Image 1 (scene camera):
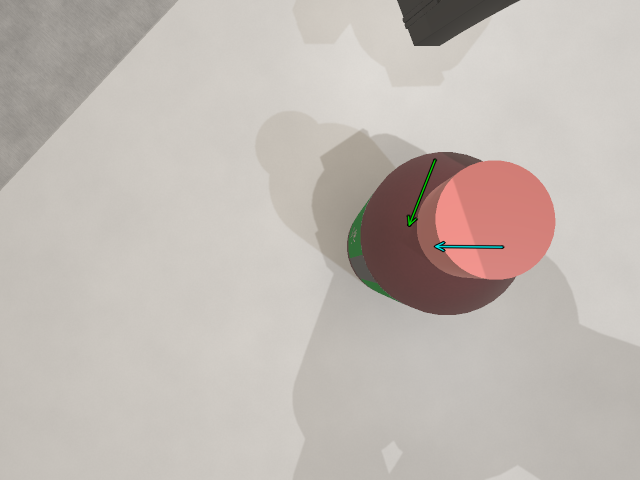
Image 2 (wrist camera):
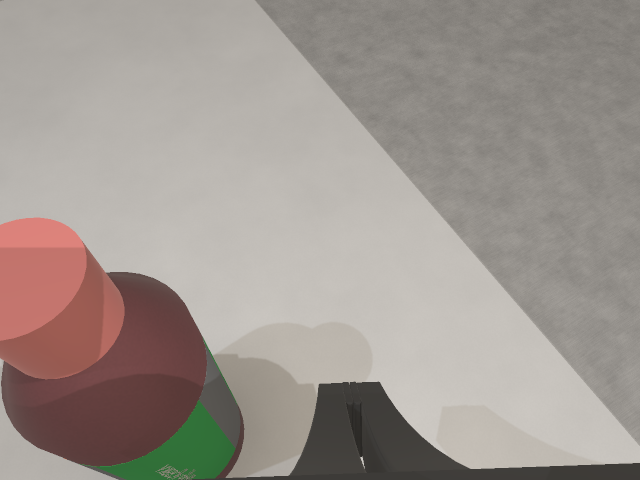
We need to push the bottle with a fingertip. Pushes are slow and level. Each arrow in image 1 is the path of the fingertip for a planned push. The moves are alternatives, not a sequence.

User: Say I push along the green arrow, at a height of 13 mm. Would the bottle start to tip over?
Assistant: No.

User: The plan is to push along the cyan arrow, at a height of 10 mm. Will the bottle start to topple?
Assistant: No
